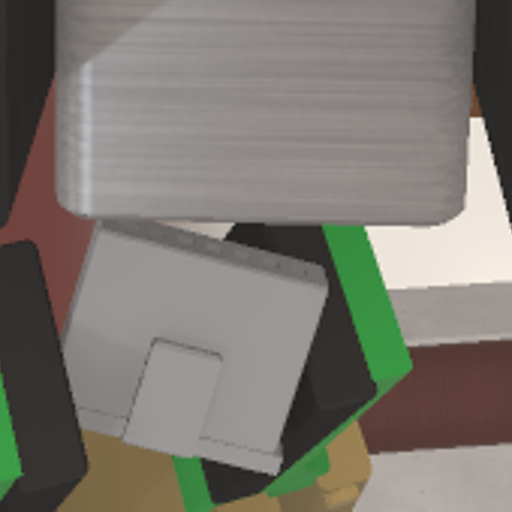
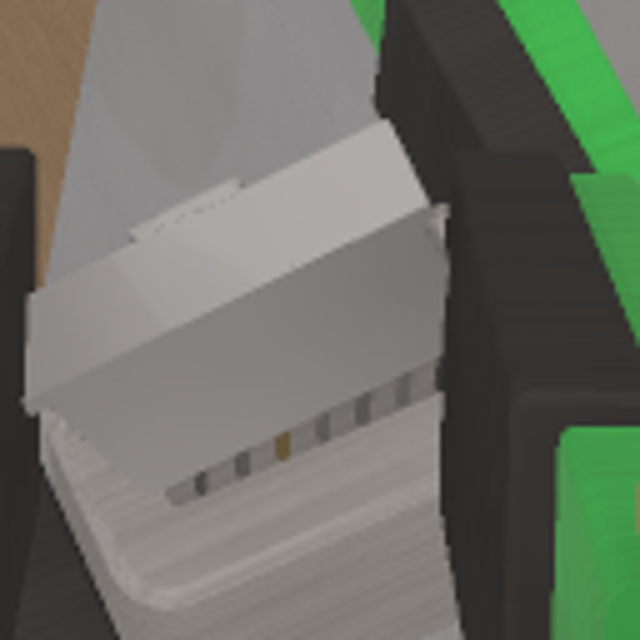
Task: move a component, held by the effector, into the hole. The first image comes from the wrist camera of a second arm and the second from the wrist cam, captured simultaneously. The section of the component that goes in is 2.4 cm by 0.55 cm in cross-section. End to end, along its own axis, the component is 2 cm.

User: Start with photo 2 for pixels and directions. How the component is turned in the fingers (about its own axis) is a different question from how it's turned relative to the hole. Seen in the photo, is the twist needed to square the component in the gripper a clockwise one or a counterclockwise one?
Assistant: It's a clockwise twist.
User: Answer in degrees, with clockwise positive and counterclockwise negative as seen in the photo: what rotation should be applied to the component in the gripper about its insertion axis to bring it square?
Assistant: +22°
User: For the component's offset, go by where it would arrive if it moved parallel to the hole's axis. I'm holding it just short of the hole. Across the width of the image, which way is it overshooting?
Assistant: To the left.
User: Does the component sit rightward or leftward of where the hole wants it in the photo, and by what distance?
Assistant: Leftward, 2 mm
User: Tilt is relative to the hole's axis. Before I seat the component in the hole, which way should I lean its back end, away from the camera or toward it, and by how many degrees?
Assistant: Away from the camera, by 3 degrees.
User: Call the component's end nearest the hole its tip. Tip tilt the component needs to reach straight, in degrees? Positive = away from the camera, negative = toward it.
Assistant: -3°
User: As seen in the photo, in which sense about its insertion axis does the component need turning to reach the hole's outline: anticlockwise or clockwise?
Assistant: anticlockwise
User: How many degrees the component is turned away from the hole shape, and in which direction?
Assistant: 4° clockwise
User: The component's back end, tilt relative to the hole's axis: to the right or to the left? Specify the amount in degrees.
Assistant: 17° left
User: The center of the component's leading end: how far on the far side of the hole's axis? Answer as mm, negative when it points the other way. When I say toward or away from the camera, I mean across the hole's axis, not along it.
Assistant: -2
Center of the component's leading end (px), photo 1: (214, 247)
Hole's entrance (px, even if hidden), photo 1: (240, 181)
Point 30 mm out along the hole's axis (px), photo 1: (234, 450)
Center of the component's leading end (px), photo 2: (301, 380)
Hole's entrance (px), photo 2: (325, 394)
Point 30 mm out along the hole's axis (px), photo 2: (340, 195)
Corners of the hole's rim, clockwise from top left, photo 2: (133, 428), (471, 282), (515, 360), (172, 510)
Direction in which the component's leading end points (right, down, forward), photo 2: [0.31, 0.46, 0.83]
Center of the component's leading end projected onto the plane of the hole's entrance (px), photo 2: (299, 425)
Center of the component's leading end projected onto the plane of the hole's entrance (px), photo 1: (215, 175)
